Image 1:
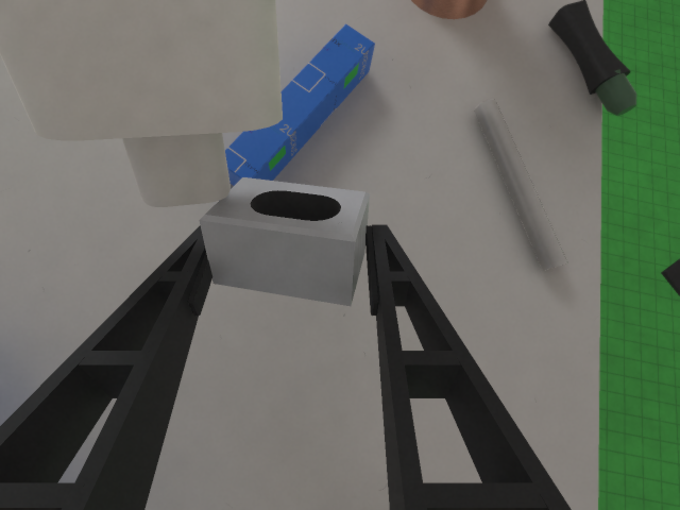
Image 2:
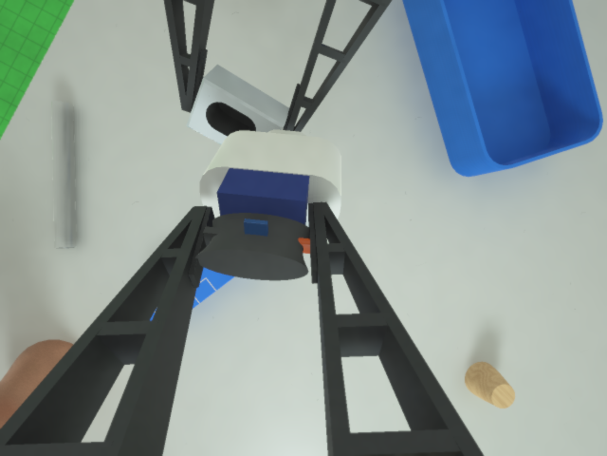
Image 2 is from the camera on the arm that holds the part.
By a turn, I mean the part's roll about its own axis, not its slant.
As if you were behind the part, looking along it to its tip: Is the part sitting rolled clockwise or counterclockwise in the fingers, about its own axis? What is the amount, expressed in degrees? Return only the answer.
4° clockwise
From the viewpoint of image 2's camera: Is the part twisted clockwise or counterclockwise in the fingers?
clockwise
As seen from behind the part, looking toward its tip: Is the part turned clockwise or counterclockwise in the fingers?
clockwise
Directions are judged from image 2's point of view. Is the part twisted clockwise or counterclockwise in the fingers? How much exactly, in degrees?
4° clockwise
